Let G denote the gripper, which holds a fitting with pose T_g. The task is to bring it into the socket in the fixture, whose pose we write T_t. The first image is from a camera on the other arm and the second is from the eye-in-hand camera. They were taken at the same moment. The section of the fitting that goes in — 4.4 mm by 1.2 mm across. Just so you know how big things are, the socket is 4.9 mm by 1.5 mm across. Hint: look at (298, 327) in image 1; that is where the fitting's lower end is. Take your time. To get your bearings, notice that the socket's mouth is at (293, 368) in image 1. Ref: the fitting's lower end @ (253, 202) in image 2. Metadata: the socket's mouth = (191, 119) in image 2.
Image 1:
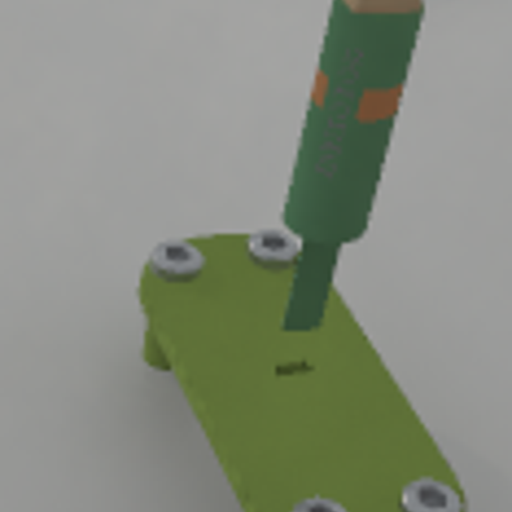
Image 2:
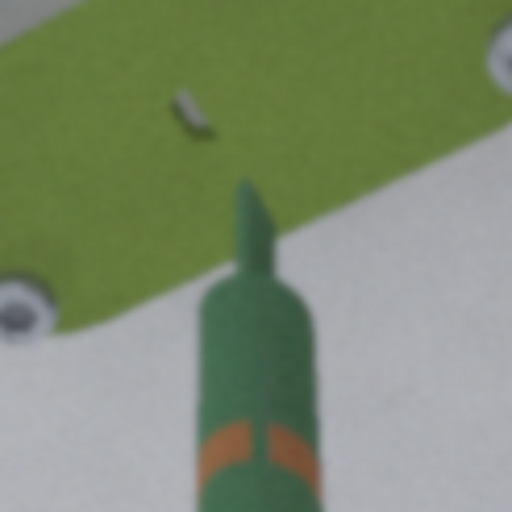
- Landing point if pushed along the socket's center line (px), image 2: (248, 123)
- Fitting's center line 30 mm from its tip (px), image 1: (358, 85)
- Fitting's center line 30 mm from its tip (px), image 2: (260, 494)
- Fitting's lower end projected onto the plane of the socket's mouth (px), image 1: (285, 391)
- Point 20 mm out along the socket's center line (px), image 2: (197, 303)

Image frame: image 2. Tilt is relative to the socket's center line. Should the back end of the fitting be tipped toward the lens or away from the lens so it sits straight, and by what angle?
Away from the lens, 2°

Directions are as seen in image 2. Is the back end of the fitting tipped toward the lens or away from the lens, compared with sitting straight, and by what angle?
Toward the lens, 2°
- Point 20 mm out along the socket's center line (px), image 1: (323, 221)

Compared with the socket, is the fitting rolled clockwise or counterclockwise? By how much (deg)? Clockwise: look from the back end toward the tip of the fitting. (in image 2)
Clockwise, 2°

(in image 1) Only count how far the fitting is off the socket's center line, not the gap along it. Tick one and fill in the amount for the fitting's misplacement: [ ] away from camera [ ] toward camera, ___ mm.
Toward camera, 4 mm

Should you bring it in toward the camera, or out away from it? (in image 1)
Out away from it
